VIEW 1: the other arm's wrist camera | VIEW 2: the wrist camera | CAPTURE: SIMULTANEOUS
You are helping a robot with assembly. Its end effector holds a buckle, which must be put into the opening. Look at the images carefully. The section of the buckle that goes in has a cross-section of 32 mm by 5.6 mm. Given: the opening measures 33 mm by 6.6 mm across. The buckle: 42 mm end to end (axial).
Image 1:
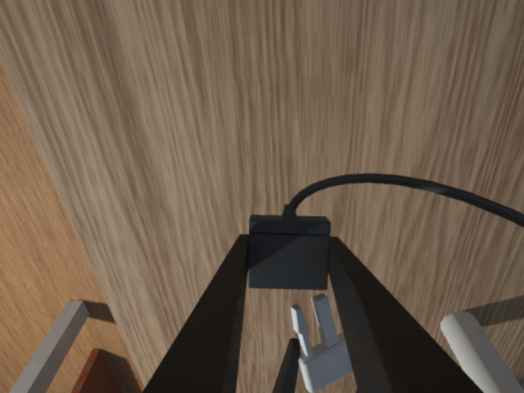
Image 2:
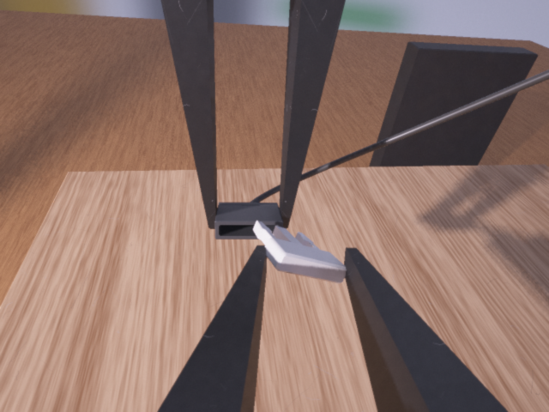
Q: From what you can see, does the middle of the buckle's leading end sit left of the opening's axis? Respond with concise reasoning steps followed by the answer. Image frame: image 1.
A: Leading end at (319, 296), opening at (286, 284)
Gap along the axis ≈ 4.9 mm
Pushed straight in, it lands at (319, 287)
Its miss has a component of 32.8 px right
Scale that way ≈ 2.1 px/mm
Offset = 32.8 / 2.1 = 15.6 mm
Final answer: No
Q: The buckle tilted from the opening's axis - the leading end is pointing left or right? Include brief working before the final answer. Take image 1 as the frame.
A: Leading end at (319, 296)
30 mm back along its center line: (332, 351)
If it were straight, that would be at (316, 353)
The difference has a component of 16.7 px right
At about 2.06 px/mm, that's 16.7 / 2.06 = 8.1 mm
Its back end leans asin(8.1 / 30) = 16° that way, so its leading end points left
Final answer: Left
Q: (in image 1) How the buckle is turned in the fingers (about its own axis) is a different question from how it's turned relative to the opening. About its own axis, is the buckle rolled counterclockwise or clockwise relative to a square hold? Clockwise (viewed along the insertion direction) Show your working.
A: Across its leading end, its midline runs from (292, 308) to (344, 285)
Square in the fingers, that would run from (289, 302) to (348, 290)
So it's rolled about 23° clockwise
Final answer: Clockwise
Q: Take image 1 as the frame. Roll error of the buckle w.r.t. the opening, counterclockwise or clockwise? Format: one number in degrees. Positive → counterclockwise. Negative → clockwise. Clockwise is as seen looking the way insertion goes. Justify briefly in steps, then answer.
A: Across its leading end, its midline runs from (292, 308) to (344, 285)
Matched to the opening, that would run from (290, 303) to (348, 289)
So it's rolled about 21° clockwise
Final answer: -21
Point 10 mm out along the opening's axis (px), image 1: (286, 304)
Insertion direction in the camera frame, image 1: [0.02, -0.99, -0.17]
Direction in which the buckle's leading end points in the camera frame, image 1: [-0.25, -0.95, -0.16]
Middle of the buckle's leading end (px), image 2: (278, 231)
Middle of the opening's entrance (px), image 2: (249, 230)
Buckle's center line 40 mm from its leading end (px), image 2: (312, 267)
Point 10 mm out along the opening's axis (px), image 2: (249, 238)
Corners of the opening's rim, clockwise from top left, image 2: (218, 224), (279, 224), (278, 236), (218, 236)
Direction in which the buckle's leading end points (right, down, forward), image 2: [-0.36, -0.32, 0.88]
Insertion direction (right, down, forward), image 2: [-0.09, -0.33, 0.94]
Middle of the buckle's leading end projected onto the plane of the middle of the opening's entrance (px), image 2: (277, 228)
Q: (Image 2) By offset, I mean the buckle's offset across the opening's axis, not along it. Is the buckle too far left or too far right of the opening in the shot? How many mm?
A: Right, 15.6 mm
